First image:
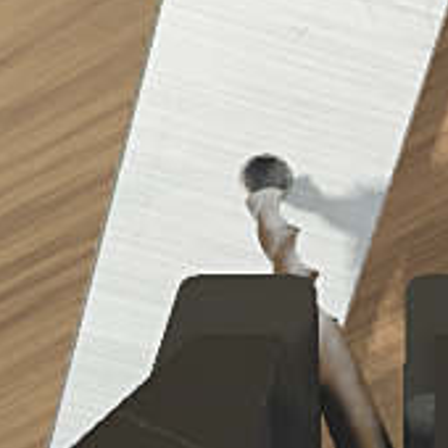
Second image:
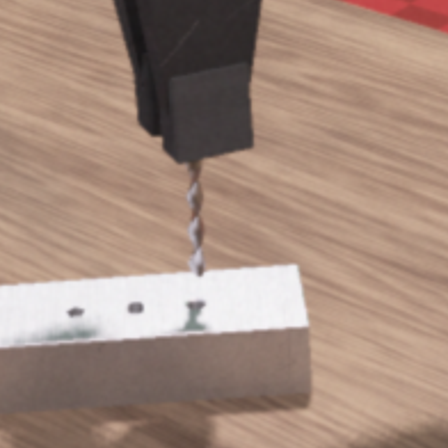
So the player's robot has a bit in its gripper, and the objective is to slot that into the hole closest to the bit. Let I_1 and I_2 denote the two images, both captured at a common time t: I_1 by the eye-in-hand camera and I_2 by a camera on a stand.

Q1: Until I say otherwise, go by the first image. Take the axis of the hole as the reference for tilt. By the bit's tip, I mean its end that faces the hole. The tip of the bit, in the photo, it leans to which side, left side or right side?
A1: left

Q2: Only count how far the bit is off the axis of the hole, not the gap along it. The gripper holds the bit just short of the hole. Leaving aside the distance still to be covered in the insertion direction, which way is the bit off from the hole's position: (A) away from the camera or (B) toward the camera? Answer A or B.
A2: B

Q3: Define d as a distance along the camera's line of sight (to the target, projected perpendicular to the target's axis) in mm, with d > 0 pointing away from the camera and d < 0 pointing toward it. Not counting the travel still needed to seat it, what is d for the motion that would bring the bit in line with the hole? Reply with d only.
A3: 1.0

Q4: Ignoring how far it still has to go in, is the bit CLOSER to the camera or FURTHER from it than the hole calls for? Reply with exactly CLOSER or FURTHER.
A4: CLOSER
